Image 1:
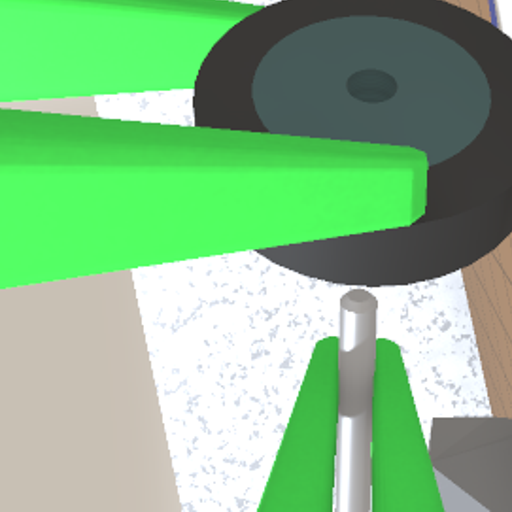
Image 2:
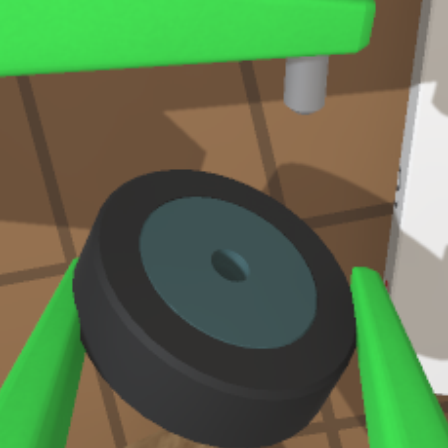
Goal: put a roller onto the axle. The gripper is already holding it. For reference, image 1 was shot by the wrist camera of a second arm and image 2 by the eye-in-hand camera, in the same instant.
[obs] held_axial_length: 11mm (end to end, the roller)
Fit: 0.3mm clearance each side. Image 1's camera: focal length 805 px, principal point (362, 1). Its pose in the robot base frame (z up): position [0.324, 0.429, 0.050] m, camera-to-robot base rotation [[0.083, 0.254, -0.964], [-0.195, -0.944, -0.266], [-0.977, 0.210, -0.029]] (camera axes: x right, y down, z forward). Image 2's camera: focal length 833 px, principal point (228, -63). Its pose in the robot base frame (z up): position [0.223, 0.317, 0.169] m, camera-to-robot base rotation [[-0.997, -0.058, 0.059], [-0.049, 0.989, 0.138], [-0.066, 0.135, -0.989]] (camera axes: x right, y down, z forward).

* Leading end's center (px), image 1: (367, 147)
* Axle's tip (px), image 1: (358, 295)
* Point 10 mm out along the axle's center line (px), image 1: (360, 235)
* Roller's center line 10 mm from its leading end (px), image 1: (371, 89)
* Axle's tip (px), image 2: (303, 108)
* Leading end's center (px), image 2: (230, 265)
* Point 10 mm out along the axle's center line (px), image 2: (299, 167)
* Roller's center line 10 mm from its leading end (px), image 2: (206, 311)
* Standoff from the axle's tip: 28.3 mm
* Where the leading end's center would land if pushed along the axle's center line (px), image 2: (237, 104)
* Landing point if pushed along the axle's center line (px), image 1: (361, 335)
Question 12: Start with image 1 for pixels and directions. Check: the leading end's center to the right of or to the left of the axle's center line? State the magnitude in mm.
Right, 0.6 mm
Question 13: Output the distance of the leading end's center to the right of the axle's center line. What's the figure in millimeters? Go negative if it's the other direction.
0.6
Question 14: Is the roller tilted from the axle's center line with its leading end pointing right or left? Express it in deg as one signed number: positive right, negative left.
-1
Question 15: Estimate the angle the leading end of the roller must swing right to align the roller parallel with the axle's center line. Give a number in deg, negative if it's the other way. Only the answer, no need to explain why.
1
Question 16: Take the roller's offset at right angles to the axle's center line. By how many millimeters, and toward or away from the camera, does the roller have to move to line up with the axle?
9.2 mm away from the camera.
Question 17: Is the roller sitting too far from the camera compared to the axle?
No
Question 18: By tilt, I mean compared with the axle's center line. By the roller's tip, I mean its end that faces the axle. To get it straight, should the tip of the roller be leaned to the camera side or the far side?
Lean it 20° to the camera side.
